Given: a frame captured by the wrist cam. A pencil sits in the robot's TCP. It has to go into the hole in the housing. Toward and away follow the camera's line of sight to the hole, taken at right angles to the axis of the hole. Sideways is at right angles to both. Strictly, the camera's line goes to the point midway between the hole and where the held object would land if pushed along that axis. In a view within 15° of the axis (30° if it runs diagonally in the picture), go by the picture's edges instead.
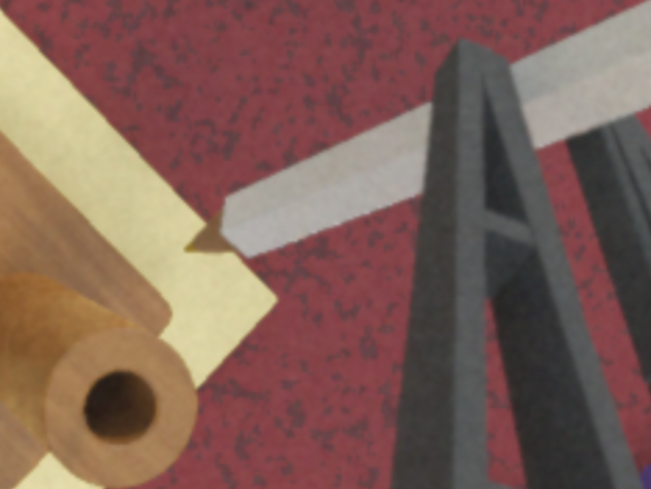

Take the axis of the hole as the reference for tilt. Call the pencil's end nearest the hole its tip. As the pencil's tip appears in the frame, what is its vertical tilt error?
Tip tilted down
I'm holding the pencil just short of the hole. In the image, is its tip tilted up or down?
Down
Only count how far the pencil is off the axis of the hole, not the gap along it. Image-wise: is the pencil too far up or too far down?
Too far up
